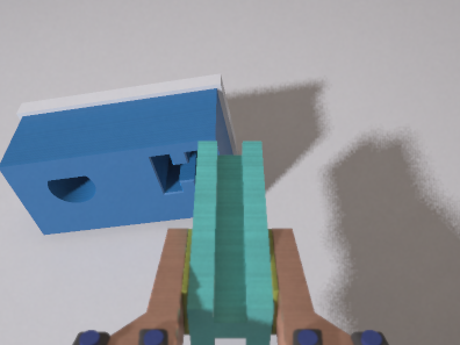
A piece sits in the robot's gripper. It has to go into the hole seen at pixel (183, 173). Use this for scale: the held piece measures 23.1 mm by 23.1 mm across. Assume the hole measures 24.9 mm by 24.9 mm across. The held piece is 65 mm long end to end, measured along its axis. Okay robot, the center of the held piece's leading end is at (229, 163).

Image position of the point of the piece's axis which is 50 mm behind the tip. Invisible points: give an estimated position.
(230, 282)
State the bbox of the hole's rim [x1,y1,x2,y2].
[151, 151, 214, 192]
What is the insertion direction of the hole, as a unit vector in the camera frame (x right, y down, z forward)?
[0.00, -0.64, 0.77]
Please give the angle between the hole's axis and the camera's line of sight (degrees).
47 degrees
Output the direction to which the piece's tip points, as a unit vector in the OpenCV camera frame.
[0.00, -0.64, 0.77]
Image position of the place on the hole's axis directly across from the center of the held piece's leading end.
(179, 217)
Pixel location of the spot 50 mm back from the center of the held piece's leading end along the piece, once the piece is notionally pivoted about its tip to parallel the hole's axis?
(230, 282)
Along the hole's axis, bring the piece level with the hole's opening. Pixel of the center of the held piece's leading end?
(229, 119)
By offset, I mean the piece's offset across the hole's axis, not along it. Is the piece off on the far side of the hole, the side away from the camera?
No
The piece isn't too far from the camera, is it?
No, it isn't.
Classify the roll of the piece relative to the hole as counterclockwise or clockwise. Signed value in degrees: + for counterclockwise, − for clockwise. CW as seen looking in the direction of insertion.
-10
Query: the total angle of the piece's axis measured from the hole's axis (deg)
0 degrees
